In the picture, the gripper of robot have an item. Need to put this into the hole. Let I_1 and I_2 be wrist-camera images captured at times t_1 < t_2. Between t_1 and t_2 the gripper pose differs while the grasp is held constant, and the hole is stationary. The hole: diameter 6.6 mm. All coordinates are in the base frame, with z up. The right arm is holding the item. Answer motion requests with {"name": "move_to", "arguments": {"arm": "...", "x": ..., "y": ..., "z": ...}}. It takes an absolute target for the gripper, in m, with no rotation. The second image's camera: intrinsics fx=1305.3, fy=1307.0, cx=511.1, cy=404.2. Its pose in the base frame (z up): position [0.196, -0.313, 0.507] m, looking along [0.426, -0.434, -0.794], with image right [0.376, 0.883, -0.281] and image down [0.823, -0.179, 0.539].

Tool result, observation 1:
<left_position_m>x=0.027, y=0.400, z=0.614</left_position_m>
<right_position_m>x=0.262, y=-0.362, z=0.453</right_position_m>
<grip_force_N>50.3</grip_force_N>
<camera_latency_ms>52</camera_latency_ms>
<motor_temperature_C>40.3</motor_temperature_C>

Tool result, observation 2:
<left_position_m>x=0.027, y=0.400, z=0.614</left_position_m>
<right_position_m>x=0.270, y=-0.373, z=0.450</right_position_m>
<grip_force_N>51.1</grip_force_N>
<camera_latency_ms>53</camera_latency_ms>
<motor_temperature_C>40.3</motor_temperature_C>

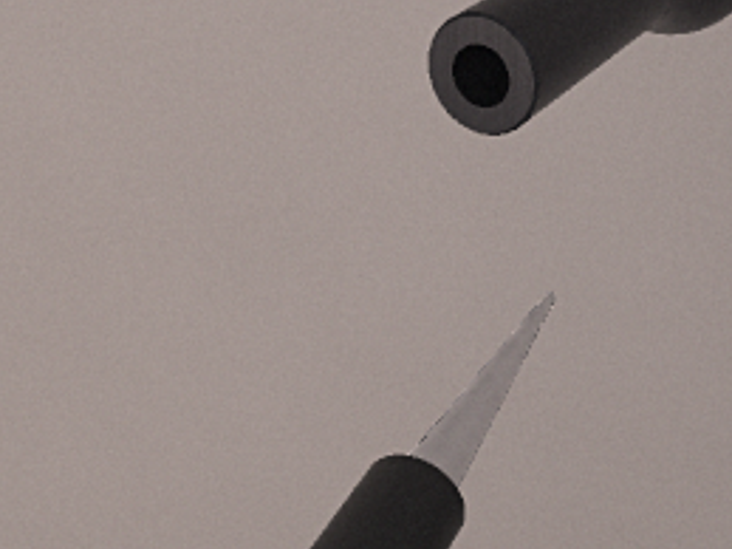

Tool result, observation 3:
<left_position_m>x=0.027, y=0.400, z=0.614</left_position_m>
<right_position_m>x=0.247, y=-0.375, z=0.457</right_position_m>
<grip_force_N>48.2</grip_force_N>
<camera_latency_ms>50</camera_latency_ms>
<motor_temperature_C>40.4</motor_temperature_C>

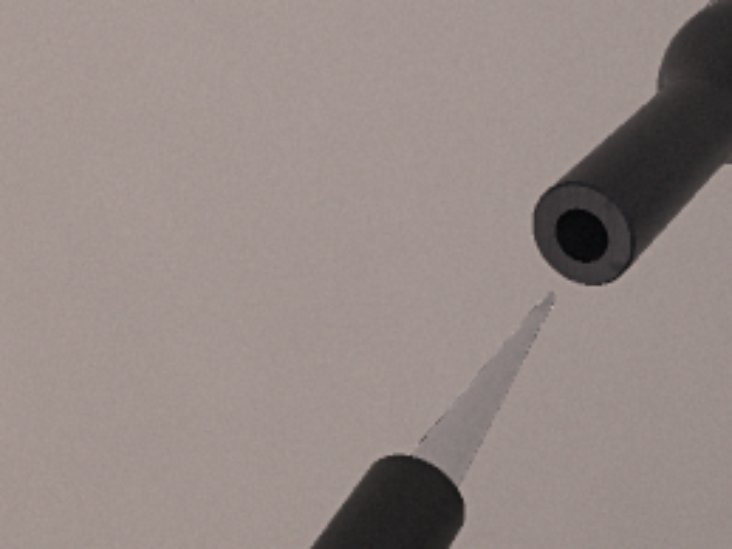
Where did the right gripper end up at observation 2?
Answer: x=0.270, y=-0.373, z=0.450

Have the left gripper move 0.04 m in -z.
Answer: {"name": "move_to", "arguments": {"arm": "left", "x": 0.027, "y": 0.400, "z": 0.574}}

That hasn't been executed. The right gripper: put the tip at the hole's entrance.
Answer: {"name": "move_to", "arguments": {"arm": "right", "x": 0.245, "y": -0.373, "z": 0.448}}
